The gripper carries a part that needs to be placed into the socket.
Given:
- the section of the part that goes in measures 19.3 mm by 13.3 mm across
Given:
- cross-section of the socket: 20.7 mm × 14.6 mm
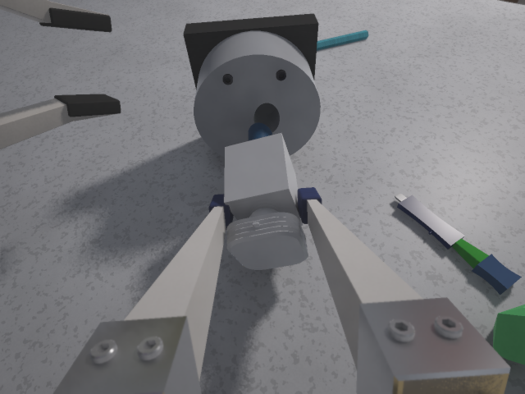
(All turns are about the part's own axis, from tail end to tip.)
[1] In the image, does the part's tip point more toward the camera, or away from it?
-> Away

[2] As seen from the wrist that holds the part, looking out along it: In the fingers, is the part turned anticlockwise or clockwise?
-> Anticlockwise

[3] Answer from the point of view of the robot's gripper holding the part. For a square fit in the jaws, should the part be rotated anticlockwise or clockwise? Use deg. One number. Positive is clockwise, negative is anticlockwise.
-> 14

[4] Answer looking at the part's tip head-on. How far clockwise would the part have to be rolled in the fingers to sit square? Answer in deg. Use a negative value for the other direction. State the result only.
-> -14
